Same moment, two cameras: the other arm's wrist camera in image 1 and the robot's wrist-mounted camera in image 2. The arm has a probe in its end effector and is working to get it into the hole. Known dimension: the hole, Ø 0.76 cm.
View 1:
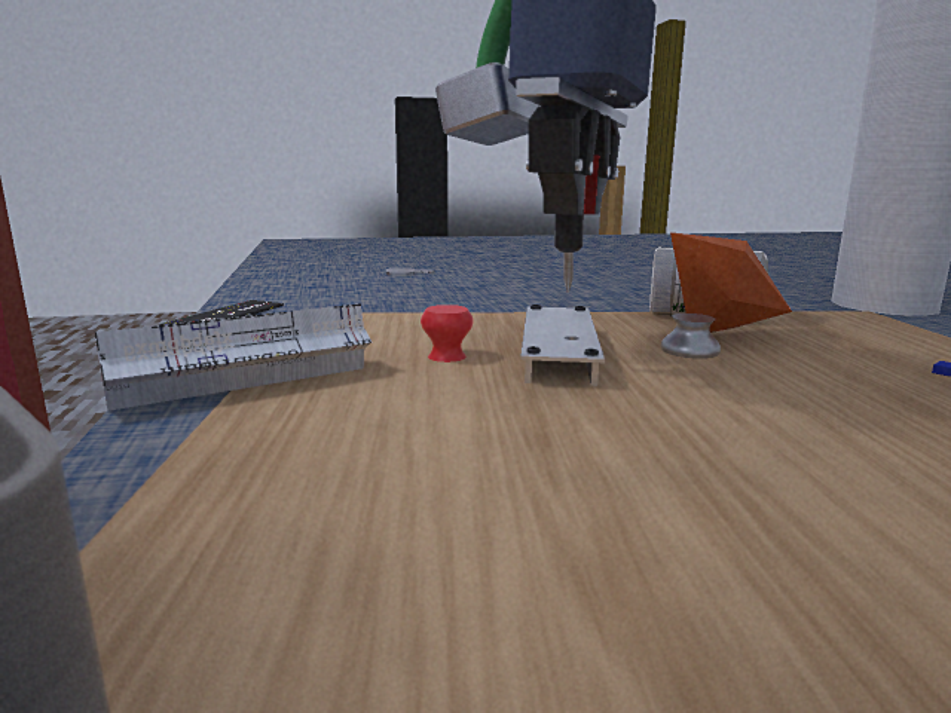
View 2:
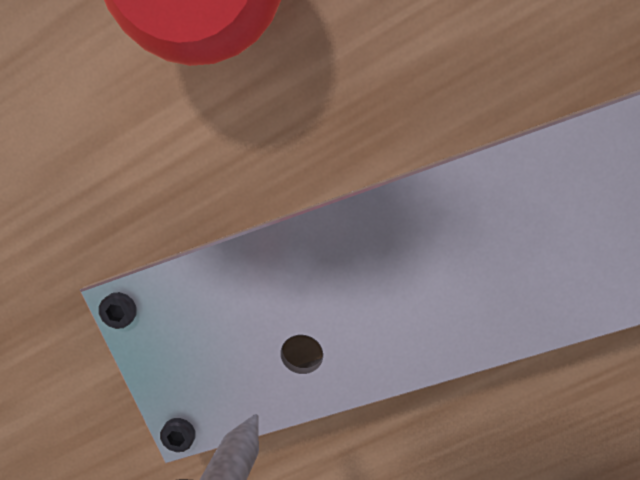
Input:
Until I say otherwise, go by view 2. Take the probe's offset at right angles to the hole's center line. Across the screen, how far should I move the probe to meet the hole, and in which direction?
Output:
4.2 mm to the right

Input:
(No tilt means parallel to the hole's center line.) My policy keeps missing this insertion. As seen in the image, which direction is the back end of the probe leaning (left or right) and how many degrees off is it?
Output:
Left, 5.4 degrees

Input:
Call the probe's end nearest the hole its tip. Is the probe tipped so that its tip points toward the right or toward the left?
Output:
Its tip points toward the right.

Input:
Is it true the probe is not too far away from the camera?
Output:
Yes

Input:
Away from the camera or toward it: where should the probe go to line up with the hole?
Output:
Away from it
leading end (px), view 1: (568, 292)
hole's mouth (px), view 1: (571, 338)
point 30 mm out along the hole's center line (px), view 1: (575, 277)
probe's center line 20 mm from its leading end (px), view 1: (568, 251)
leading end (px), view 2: (255, 416)
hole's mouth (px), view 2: (301, 354)
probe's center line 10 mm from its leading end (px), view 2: (233, 460)
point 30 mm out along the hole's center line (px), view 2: (276, 461)
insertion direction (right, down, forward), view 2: [0.08, -0.26, 0.96]
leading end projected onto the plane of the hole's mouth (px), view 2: (279, 343)
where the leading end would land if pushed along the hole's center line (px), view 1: (565, 339)
